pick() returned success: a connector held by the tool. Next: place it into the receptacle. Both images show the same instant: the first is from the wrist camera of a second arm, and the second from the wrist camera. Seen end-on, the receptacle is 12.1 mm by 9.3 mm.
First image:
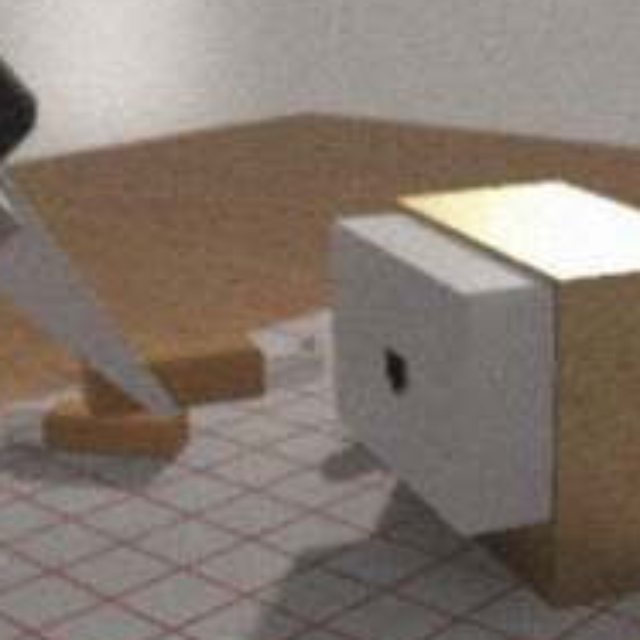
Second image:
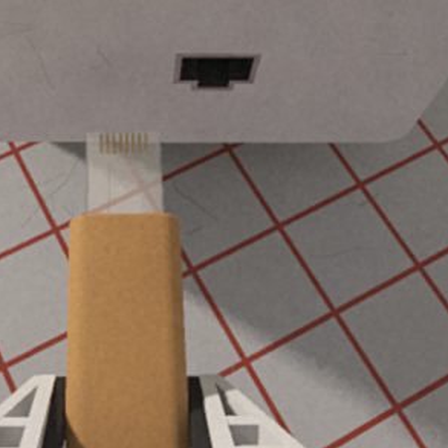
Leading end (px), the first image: (317, 357)
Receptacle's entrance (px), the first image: (396, 368)
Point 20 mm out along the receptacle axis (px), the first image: (313, 380)
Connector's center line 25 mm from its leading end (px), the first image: (214, 371)
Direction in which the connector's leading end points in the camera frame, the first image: [0.92, -0.11, 0.38]
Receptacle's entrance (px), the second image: (216, 69)
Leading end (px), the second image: (123, 140)
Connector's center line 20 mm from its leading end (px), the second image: (125, 258)
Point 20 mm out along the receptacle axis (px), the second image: (222, 175)
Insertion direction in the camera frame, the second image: [-0.01, -0.91, 0.42]
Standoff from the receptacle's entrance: 13.9 mm
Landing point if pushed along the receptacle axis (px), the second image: (123, 68)
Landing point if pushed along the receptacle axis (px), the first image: (372, 350)
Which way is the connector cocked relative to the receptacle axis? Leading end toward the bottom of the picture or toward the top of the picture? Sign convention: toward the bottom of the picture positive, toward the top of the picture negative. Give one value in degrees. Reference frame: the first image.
0
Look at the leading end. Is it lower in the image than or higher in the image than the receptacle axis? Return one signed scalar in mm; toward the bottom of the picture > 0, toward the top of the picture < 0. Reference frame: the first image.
-5.1
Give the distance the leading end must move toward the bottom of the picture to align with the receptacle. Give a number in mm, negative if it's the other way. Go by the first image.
5.1
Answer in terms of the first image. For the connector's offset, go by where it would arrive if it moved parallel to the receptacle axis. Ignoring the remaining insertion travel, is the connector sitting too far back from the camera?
Yes.
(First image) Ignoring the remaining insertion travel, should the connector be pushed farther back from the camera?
No.
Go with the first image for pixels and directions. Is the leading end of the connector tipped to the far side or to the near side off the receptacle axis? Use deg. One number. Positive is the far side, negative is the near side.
1
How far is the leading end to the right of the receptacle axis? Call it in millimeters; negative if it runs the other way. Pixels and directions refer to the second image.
-15.6
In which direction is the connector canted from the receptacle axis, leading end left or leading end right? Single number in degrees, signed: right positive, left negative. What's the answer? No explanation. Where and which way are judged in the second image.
-1
